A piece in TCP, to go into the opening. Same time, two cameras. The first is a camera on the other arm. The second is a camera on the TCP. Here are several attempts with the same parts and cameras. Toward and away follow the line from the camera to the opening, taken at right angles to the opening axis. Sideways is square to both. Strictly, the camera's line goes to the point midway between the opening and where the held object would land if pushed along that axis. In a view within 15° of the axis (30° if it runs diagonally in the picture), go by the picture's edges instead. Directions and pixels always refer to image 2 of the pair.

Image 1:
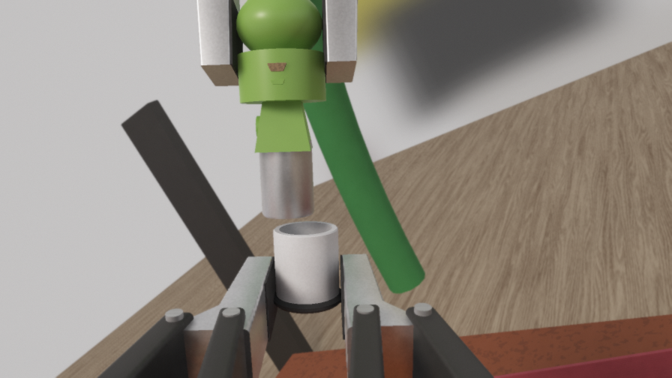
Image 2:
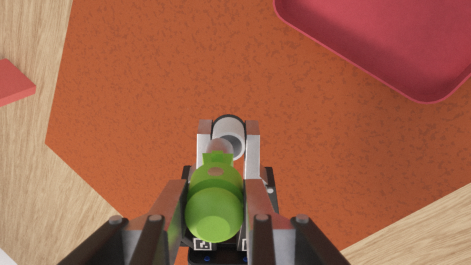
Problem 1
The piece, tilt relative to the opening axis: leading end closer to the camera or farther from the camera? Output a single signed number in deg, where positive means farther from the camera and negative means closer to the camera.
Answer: +0.5
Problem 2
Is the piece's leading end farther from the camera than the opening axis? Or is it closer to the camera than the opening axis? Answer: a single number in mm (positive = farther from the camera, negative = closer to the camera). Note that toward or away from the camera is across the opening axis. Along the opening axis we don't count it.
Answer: -0.9
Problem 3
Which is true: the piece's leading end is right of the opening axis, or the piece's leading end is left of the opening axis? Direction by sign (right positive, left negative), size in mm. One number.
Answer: -5.9
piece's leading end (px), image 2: (219, 149)
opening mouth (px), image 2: (228, 147)

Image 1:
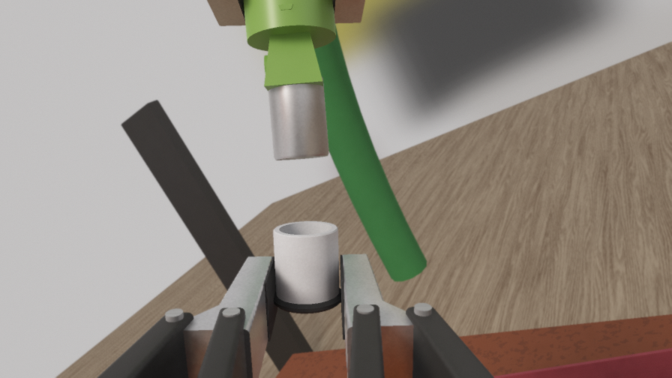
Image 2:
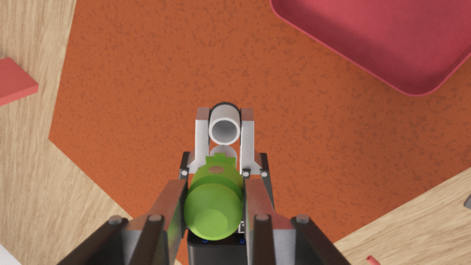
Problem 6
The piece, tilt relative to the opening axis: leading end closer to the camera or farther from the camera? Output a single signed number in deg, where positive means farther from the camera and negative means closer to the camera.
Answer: +6.9
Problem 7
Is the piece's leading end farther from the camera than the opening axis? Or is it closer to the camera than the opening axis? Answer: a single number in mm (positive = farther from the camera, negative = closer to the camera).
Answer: +5.8
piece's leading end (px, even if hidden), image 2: (223, 156)
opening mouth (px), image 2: (224, 131)

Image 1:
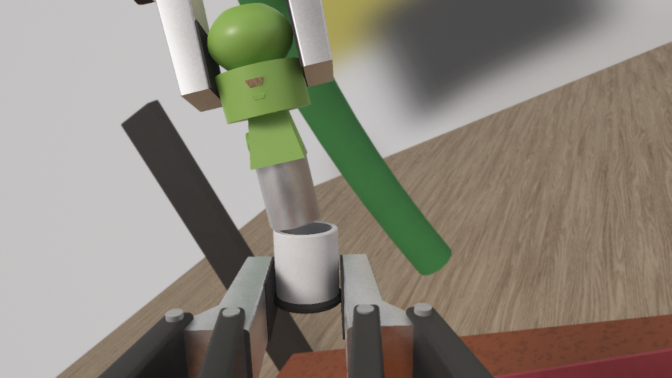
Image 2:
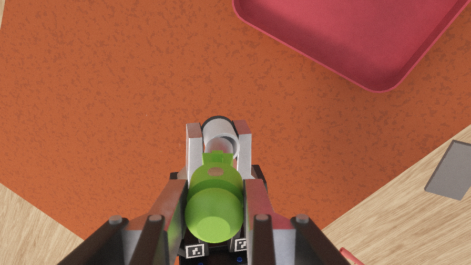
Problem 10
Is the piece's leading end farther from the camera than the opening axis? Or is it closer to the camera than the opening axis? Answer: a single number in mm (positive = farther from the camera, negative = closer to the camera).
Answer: -2.0
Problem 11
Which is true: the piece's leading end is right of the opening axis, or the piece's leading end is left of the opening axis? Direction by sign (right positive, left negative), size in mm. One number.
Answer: -2.9
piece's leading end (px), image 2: (219, 149)
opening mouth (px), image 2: (223, 148)

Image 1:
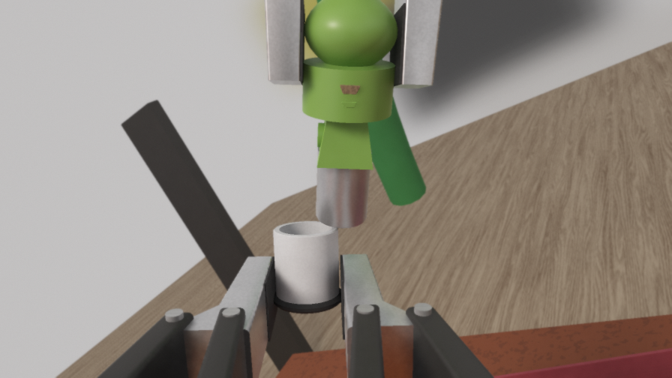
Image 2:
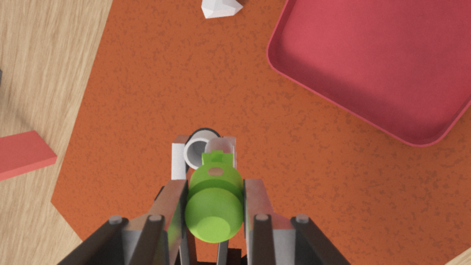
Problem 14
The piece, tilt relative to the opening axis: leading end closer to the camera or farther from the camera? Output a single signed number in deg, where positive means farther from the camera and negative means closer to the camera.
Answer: -12.1
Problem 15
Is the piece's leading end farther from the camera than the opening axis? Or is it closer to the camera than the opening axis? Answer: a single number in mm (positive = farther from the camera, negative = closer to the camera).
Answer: -9.4
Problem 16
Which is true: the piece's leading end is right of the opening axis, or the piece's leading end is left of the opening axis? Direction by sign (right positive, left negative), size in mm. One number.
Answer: +9.8
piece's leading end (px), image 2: (219, 149)
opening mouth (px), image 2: (200, 154)

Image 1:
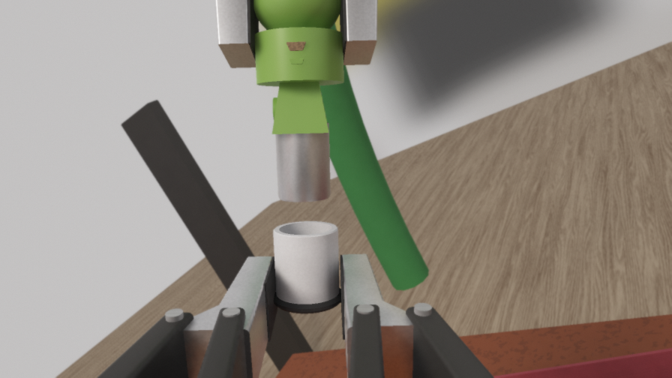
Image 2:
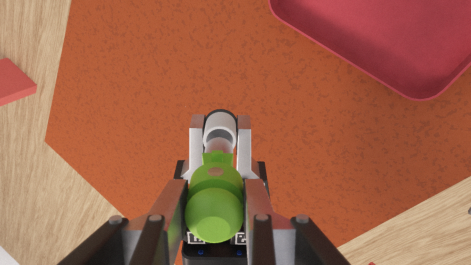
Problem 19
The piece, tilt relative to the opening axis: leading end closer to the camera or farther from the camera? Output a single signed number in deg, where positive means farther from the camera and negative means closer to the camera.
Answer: 0.0
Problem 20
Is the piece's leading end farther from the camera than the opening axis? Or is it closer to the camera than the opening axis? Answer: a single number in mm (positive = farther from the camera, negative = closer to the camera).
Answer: 0.0
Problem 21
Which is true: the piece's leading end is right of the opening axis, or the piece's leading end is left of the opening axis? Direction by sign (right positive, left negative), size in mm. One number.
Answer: 0.0
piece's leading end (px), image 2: (219, 149)
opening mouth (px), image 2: (219, 141)
